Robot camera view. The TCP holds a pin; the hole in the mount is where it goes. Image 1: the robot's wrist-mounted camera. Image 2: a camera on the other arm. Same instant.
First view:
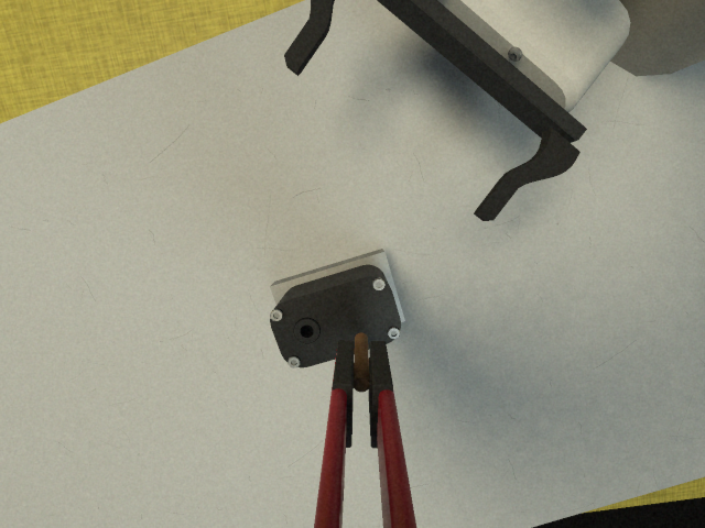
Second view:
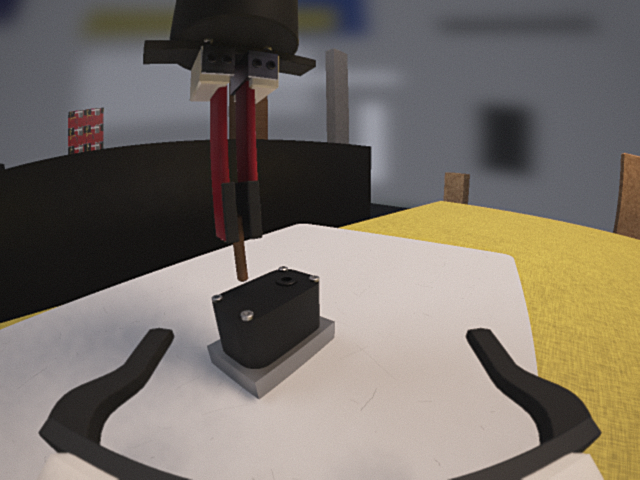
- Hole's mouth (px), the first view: (306, 331)
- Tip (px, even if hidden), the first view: (361, 337)
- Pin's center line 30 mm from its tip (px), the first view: (361, 374)
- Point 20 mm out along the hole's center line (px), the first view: (300, 348)
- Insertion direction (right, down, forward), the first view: [0.00, -0.18, 0.98]
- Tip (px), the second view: (243, 280)
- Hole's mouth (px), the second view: (286, 279)
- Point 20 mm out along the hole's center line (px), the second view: (284, 248)
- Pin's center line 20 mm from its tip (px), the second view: (238, 246)
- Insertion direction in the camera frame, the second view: [0.01, 0.96, 0.28]
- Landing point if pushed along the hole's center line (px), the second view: (244, 290)
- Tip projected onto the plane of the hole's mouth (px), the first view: (360, 332)
